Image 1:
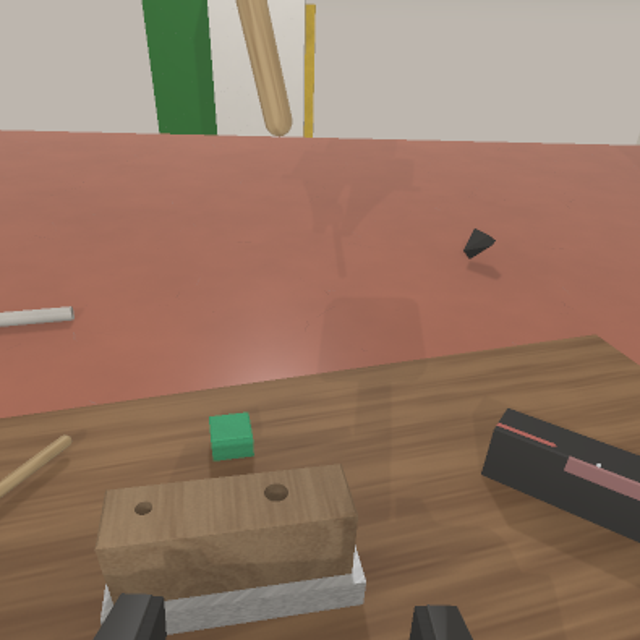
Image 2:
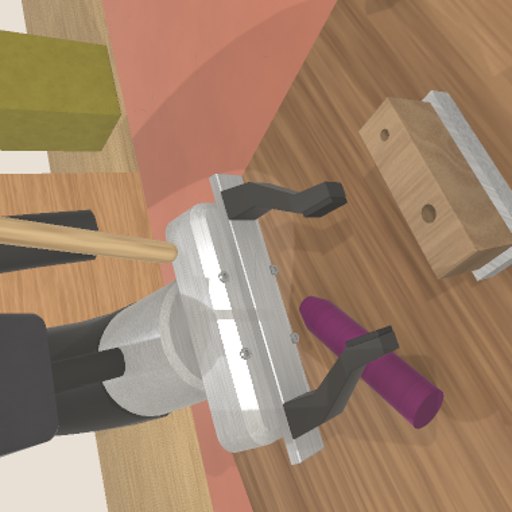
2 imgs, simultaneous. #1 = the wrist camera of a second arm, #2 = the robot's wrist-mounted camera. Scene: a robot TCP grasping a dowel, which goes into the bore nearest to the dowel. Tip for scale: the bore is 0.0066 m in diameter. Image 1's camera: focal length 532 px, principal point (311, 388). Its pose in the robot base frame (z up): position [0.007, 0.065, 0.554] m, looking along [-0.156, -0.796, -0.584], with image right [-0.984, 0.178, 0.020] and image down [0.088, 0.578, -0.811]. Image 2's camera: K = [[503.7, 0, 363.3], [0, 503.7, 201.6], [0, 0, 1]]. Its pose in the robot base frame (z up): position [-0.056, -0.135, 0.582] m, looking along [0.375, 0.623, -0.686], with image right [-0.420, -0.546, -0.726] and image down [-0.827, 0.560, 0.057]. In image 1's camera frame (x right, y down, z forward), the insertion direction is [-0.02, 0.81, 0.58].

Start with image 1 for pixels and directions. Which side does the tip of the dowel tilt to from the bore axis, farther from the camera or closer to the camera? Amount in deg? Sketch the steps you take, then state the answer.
If it were straight, the dowel would be seen about 80° from end-on
It's seen about 86° from end-on
Its back end leans 86 - 80 = 6° farther from the camera, so its tip points closer to the camera
=> Closer, 6°
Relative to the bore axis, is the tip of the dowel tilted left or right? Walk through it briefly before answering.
Tip at (281, 135)
10 mm back along its center line: (267, 70)
If it were straight, that would be at (281, 69)
The difference has a component of 14.0 px left
At about 6.1 px/mm, that's 14.0 / 6.1 = 2.3 mm
Its back end leans asin(2.3 / 10) = 13° that way, so its tip points right
=> Right
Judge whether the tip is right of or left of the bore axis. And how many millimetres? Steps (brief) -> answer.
Tip at (281, 135), bore at (276, 492)
Gap along the axis ≈ 89.7 mm
Pushed straight in, it lands at (285, 493)
Its miss has a component of 9.5 px right
Scale that way ≈ 3.67 px/mm
Offset = 9.5 / 3.67 = 2.6 mm
=> Right, 2.6 mm
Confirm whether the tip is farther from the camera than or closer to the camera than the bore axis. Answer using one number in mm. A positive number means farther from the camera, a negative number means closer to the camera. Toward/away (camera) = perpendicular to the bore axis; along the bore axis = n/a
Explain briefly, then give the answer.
Image 1: tip at (281, 135), bore at (276, 492)
Image 2: tip at (176, 254), bore at (428, 213)
Let g be the gap along the axis, d the offset away from image 1's camera, and s the offset to the right in image 1
s ≈ 2.6 mm
In image 1 it looks 61.0 mm out along the axis: 0.69 g + 0.73 d - 0.01 s = 61.0
In image 2 it looks 56.8 mm out along the axis: 0.64 g - 0.72 d - 0.28 s = 56.8
Solving: g = 89.1 mm, d = -0.7 mm
=> -0.7
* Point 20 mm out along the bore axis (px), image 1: (274, 437)
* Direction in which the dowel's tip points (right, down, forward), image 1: [0.22, 0.85, 0.49]
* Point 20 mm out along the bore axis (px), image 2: (388, 218)
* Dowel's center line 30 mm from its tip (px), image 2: (19, 232)
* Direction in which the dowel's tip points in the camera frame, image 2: [0.71, 0.20, 0.67]
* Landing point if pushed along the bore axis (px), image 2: (430, 221)
